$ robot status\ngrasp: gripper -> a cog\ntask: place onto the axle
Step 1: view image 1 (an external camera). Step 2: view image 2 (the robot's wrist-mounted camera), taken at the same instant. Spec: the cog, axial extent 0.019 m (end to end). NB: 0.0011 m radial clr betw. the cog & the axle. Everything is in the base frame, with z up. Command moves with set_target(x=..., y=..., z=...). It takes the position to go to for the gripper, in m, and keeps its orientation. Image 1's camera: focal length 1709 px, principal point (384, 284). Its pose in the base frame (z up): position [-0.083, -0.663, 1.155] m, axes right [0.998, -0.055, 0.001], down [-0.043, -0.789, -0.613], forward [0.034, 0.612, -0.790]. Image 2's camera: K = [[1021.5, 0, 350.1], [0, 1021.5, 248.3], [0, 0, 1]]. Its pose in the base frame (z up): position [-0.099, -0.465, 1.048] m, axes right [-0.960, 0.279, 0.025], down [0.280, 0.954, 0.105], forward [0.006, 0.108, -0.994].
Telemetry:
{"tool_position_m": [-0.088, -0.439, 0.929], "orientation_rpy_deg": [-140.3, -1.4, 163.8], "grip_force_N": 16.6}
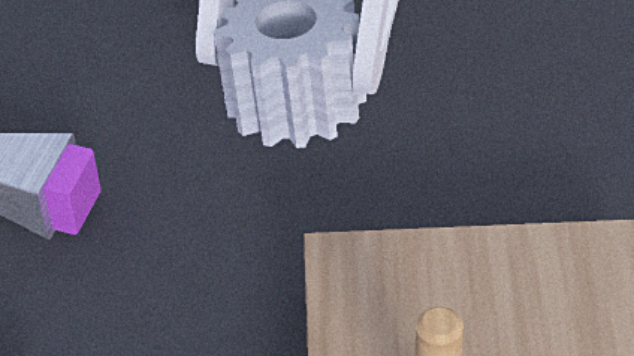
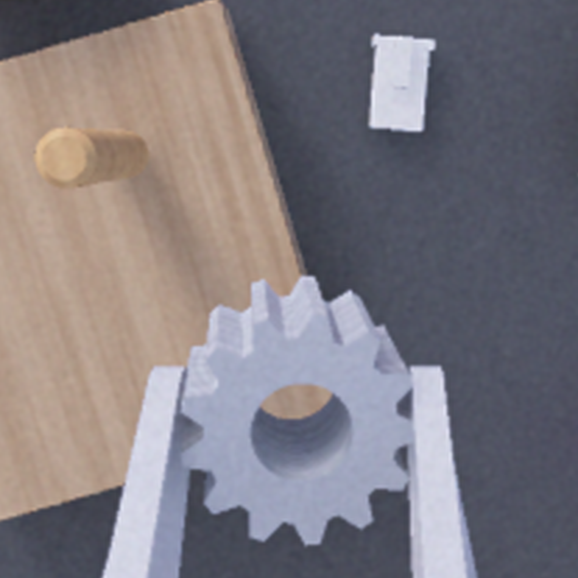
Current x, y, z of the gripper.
[-0.088, -0.439, 0.929]
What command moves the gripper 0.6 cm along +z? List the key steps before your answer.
Now at [-0.088, -0.439, 0.929]
Move by [0.000, 0.000, 0.006]
x: -0.088 + 0.000 = -0.088
y: -0.439 + 0.000 = -0.439
z: 0.929 + 0.006 = 0.935
Final answer: set_target(x=-0.088, y=-0.439, z=0.935)
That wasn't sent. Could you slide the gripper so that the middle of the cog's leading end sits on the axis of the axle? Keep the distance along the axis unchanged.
set_target(x=-0.063, y=-0.475, z=0.929)
